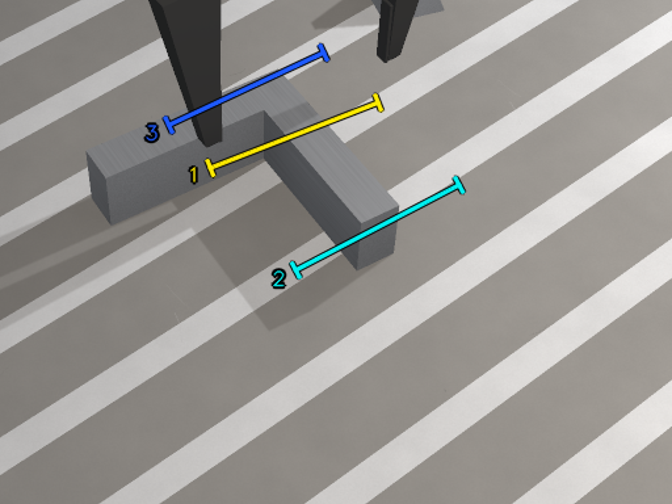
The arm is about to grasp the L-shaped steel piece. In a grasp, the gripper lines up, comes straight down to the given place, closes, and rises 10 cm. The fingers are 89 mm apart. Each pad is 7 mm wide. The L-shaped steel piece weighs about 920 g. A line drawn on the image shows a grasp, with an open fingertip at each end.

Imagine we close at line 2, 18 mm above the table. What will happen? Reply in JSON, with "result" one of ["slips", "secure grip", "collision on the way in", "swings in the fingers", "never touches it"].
{"result": "swings in the fingers"}
